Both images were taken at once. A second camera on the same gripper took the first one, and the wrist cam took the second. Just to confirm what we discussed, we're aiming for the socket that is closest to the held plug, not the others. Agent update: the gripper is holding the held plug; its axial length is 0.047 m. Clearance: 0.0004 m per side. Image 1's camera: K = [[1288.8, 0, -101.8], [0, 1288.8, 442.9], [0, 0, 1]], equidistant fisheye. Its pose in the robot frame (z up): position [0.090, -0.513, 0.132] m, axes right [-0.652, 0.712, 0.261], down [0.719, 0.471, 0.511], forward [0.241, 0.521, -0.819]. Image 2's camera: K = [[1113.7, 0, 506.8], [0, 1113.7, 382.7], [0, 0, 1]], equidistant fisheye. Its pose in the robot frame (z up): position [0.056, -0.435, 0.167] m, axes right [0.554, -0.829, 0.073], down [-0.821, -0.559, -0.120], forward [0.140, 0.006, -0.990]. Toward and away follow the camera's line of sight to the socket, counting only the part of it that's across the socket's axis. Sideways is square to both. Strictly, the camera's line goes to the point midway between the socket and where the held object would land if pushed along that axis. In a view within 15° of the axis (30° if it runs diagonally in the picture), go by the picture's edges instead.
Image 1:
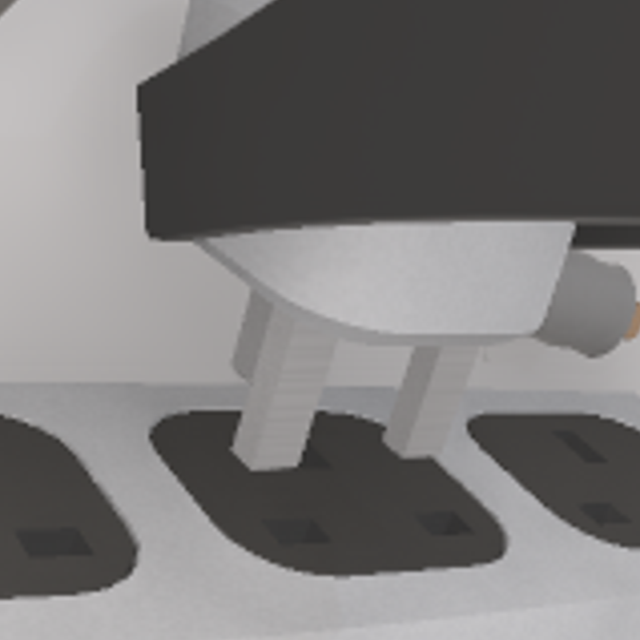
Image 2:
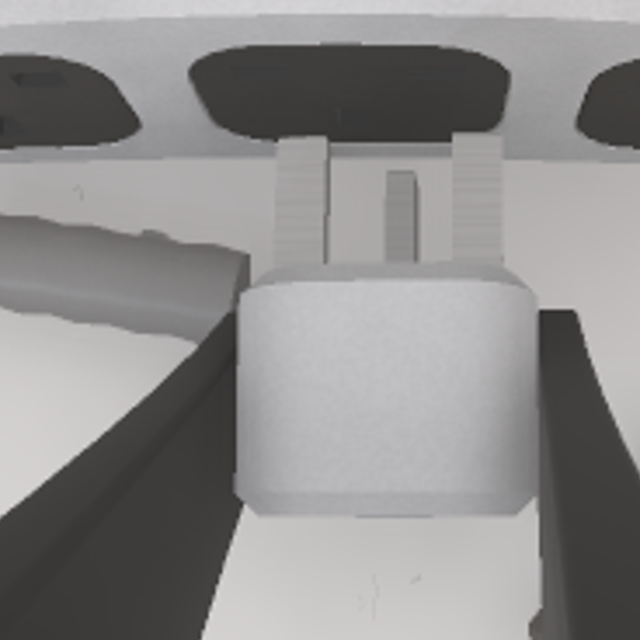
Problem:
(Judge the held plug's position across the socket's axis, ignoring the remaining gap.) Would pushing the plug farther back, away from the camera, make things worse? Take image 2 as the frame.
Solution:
Yes
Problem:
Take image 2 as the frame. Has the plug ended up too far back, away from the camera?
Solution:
Yes
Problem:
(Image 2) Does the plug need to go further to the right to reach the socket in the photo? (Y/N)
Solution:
N
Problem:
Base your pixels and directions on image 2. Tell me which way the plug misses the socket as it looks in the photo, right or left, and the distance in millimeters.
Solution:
Right, 6 millimeters
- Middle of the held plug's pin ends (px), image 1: (294, 414)
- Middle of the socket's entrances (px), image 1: (332, 483)
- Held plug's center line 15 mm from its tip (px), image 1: (329, 298)
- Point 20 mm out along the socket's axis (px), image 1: (382, 333)
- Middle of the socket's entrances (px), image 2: (351, 99)
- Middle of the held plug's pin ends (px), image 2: (397, 160)
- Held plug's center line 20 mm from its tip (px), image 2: (395, 306)
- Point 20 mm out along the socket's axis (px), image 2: (346, 244)
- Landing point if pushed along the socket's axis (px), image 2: (399, 109)
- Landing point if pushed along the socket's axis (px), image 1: (276, 469)
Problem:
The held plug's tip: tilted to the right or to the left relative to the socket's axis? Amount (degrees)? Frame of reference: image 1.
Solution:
0°
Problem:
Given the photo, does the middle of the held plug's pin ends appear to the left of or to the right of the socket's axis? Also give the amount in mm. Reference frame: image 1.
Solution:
7 mm left
